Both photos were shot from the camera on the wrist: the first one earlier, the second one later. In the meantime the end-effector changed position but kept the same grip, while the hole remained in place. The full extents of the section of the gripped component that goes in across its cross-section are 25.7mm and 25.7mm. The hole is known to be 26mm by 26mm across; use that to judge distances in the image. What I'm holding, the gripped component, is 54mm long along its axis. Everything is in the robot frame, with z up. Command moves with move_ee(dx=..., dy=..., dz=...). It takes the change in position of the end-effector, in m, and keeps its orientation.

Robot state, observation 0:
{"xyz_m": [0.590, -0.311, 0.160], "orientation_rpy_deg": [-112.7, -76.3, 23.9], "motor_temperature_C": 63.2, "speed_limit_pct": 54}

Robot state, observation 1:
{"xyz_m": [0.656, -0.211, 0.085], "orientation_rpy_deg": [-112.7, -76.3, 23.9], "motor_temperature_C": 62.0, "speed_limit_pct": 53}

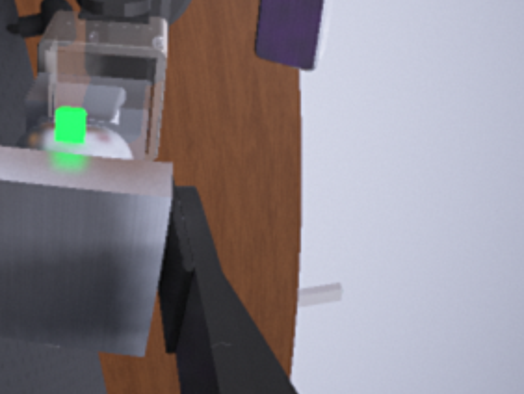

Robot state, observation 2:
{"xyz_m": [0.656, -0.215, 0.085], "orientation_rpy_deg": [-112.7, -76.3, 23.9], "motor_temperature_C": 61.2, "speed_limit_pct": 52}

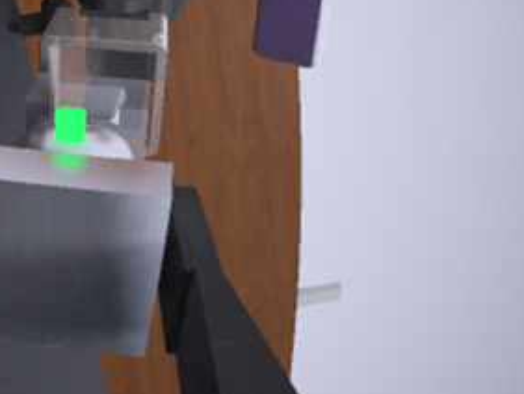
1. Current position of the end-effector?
[0.656, -0.215, 0.085]
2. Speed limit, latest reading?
52%
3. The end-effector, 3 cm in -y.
move_ee(dx=0.000, dy=-0.030, dz=0.000)
